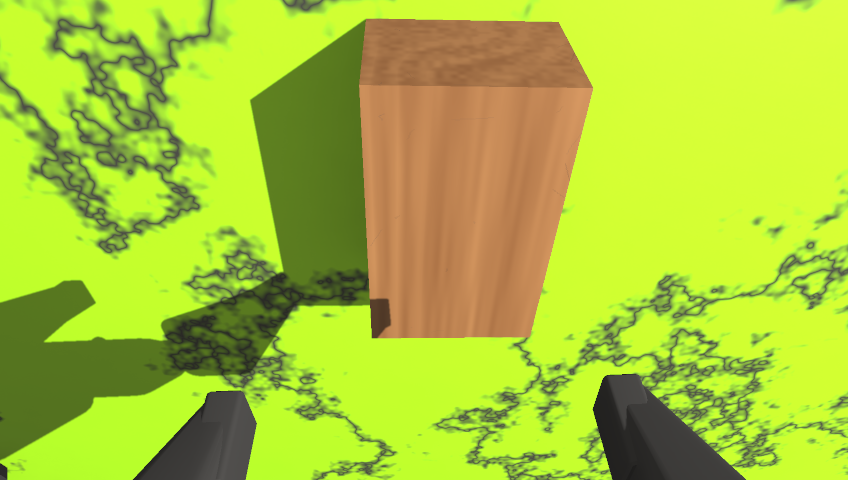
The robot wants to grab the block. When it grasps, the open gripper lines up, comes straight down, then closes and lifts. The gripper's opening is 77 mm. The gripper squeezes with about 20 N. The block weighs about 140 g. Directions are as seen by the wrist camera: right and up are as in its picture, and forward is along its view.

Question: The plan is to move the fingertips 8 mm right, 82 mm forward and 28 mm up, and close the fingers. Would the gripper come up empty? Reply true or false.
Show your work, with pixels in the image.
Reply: Open fingertips: [340, 263] and [550, 255]
Their height above the table: 21 mm
Way in: clear.
The fingers overlap it by 20 mm from their tips.
Width at the pads: 58 mm
Once gripped, the pads press on it about 5° from head-on.
Weight: about 140 g
Center of mass: [456, 194], 30 mm horizontally from the middle of where it's gripped
The pads can hold that.
Answer: false

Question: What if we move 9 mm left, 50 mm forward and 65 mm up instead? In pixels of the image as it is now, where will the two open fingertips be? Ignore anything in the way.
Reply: [272, 149] and [519, 139]

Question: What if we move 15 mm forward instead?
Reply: [269, 389] and [578, 376]
